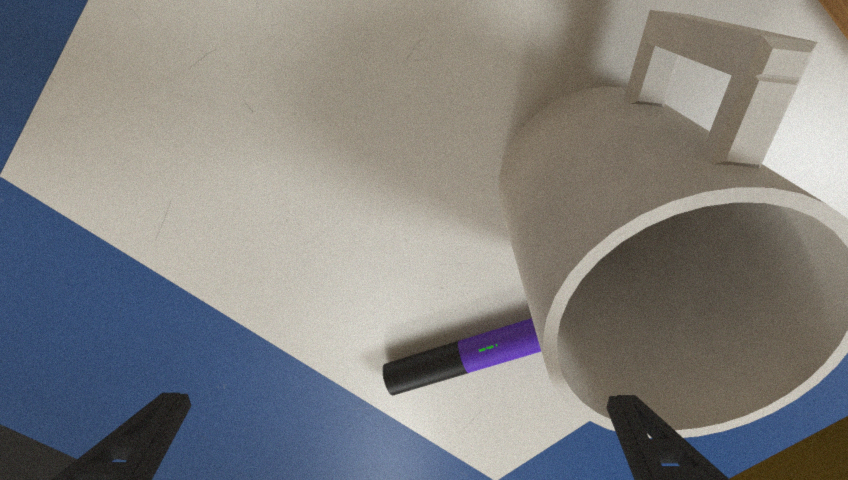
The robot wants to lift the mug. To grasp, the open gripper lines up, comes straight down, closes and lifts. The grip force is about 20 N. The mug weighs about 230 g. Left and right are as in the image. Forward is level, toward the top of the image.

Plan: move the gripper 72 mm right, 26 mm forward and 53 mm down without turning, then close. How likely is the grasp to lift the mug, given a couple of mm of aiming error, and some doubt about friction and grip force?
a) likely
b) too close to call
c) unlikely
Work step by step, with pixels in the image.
Open fingertips: [458, 220] and [794, 221]
Their height above the table: 46 mm
Way in: clear.
The fingers overlap it by 48 mm from their tips.
Width at the pads: 76 mm
Once gripped, the pads press on it about 10° from head-on.
Weight: about 230 g
Center of mass: [632, 213], 0 mm horizontally from the middle of where it's gripped
The pads can hold that.
Answer: a
